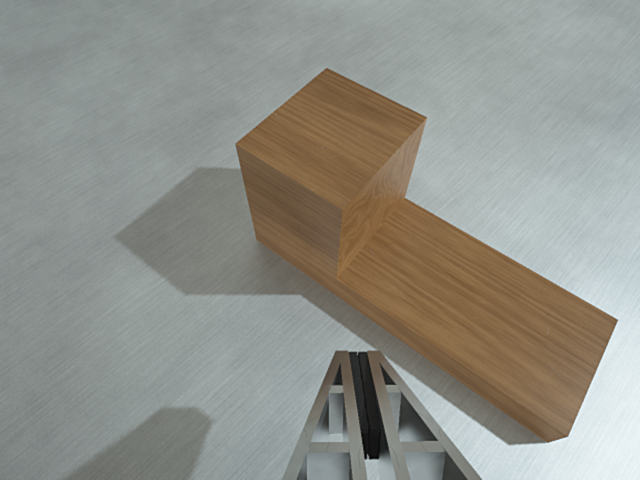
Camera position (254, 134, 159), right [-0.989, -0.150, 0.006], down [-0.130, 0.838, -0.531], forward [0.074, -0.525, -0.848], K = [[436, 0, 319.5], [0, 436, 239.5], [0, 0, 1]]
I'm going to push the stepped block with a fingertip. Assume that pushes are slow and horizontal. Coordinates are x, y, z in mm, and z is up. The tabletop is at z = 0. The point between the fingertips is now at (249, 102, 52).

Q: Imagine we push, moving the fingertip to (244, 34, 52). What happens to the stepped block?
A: It slides along with almost no turn.

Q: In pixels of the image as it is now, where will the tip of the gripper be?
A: (392, 161)

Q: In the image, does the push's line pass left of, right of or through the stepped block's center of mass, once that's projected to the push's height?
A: Through it

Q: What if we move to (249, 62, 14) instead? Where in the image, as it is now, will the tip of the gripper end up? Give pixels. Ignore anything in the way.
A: (360, 287)

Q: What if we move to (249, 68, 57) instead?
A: (371, 238)

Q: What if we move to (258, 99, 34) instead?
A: (319, 368)

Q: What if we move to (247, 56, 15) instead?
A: (366, 271)
